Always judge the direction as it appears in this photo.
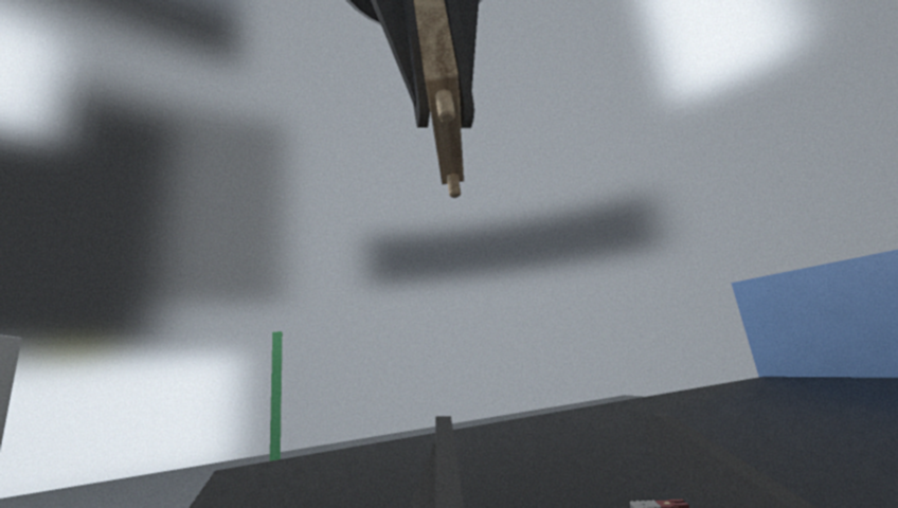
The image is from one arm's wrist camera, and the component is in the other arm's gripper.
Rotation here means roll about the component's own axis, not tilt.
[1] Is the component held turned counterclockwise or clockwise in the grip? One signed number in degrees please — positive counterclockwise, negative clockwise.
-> 14
